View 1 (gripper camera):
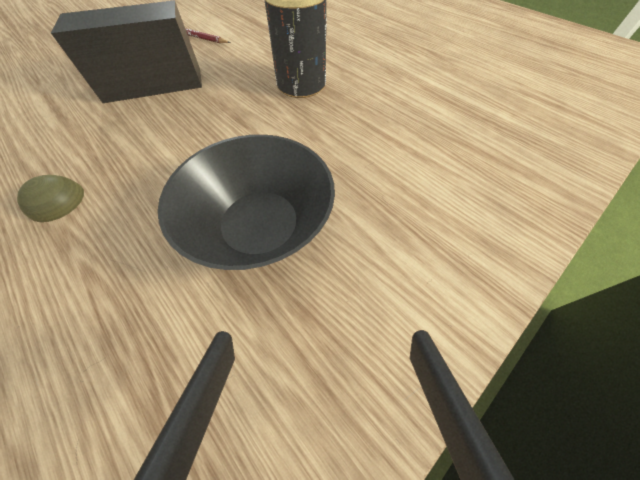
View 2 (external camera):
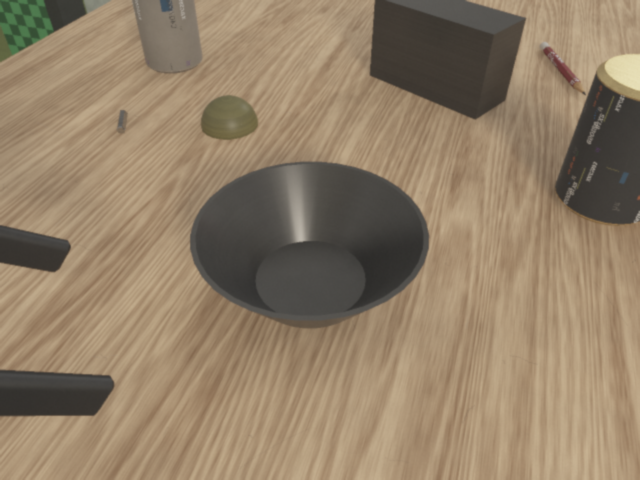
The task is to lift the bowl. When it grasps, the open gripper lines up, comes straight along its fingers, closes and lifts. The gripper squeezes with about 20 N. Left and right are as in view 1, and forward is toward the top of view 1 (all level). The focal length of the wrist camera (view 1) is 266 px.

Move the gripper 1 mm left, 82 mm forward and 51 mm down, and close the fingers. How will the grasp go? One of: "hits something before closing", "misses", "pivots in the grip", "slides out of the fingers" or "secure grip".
misses

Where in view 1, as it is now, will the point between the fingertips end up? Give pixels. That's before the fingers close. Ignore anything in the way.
(320, 240)
